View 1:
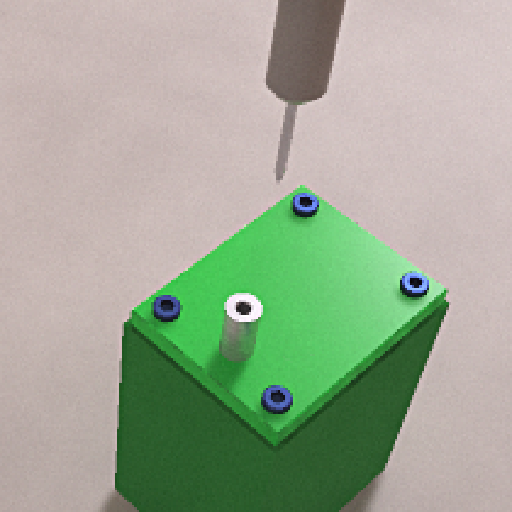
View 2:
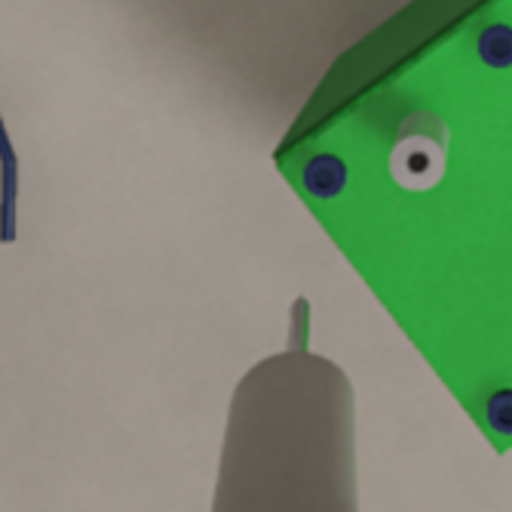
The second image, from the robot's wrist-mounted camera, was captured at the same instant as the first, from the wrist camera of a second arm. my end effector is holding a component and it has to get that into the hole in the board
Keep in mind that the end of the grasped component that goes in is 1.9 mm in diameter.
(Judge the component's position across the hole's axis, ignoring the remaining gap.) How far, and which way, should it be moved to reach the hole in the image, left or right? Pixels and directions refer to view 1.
2.0 mm left

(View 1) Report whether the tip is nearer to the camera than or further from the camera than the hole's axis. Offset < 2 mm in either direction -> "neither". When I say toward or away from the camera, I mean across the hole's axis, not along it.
Nearer

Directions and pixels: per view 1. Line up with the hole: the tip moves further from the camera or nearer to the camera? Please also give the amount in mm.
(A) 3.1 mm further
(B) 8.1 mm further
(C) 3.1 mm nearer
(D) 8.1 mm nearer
B

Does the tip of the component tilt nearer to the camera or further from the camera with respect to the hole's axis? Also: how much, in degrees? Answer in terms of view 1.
Nearer, 8°

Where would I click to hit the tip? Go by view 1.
[277, 184]

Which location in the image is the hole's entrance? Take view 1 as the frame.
[243, 307]

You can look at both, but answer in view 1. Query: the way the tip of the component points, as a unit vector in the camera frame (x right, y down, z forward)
[-0.05, 0.70, 0.72]

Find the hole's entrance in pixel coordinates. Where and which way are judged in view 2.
[417, 163]

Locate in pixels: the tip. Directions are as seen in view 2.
[301, 295]

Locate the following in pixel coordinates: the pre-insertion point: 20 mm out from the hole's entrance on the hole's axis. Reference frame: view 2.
[406, 213]

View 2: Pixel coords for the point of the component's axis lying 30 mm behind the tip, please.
[287, 485]

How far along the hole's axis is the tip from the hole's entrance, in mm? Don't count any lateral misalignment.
45.0 mm

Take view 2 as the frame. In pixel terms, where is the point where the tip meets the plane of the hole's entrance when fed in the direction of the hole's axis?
[356, 159]

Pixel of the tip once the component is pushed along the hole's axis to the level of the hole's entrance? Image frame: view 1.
[247, 340]
